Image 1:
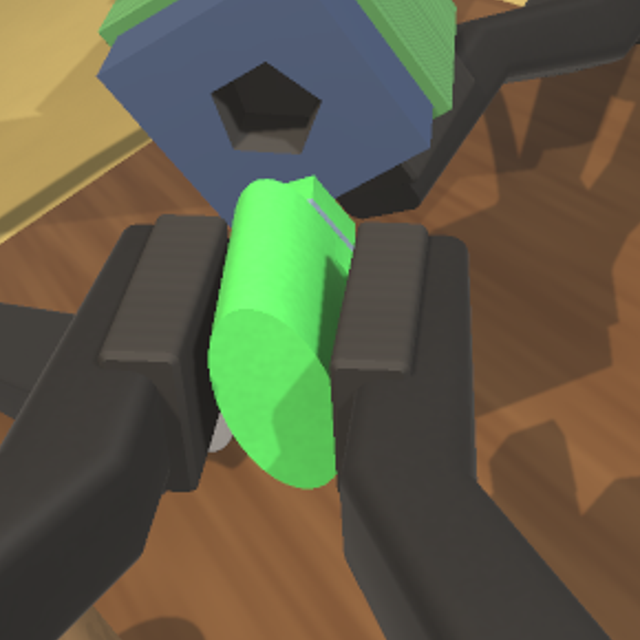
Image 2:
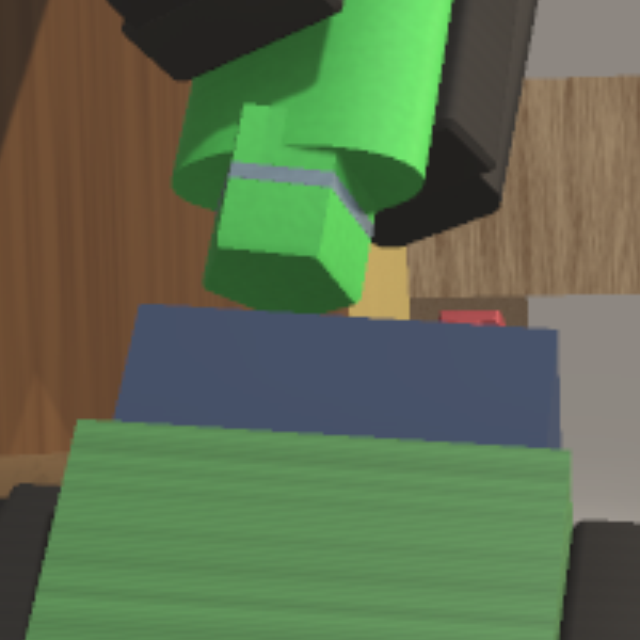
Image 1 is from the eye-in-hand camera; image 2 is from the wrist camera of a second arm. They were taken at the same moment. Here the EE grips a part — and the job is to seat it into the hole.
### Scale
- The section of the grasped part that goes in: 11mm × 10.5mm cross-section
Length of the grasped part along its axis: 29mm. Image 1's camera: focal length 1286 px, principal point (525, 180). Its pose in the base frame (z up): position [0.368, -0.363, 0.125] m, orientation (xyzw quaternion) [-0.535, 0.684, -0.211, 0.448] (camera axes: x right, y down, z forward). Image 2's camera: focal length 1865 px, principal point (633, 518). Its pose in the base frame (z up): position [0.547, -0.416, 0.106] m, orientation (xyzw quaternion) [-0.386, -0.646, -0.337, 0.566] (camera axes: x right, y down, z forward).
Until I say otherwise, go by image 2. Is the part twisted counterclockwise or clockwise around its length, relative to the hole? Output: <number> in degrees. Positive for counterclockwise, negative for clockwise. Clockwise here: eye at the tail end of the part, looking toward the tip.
-16
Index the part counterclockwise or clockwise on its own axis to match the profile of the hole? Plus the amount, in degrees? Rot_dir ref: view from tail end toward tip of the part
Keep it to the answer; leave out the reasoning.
16° counterclockwise
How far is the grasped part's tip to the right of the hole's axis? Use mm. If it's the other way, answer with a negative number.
-7.5
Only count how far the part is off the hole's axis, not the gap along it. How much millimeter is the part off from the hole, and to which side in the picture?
7.5 mm to the left
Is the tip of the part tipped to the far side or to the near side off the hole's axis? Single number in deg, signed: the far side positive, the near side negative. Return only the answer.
6
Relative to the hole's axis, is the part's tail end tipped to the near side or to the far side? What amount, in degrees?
6° to the near side
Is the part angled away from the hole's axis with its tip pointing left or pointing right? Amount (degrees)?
0°
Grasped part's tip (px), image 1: (297, 221)
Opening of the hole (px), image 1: (266, 112)
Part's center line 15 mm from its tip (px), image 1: (288, 304)
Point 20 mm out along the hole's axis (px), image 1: (235, 222)
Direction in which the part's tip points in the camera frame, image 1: [-0.10, -0.47, 0.88]
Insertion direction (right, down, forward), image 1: [-0.03, -0.54, 0.84]
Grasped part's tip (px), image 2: (276, 285)
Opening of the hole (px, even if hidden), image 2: (369, 422)
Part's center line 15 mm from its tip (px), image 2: (311, 99)
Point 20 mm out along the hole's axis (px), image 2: (406, 178)
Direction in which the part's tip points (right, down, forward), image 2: [-0.09, 0.92, -0.37]
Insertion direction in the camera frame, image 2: [-0.06, 0.88, -0.47]
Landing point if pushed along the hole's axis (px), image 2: (252, 415)
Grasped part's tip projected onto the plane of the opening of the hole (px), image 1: (309, 166)
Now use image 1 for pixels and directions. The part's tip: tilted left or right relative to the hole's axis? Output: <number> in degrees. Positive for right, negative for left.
-3
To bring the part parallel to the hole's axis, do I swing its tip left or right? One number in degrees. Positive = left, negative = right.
-3
